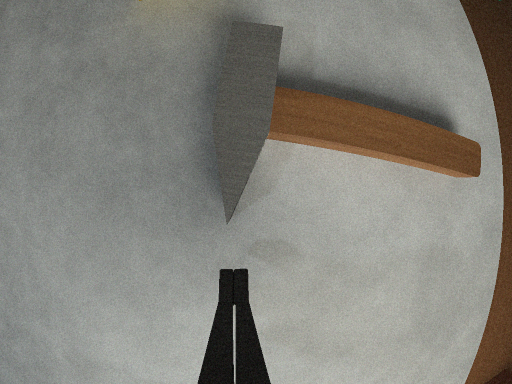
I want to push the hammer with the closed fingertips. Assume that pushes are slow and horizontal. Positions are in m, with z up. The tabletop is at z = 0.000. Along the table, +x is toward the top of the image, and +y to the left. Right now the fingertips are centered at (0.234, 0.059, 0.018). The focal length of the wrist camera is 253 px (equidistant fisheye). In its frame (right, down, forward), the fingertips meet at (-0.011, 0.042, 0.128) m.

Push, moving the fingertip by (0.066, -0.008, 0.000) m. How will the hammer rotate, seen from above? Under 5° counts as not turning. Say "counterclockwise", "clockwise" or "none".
clockwise

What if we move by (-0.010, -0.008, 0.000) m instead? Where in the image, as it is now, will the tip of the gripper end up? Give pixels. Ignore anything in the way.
(249, 289)
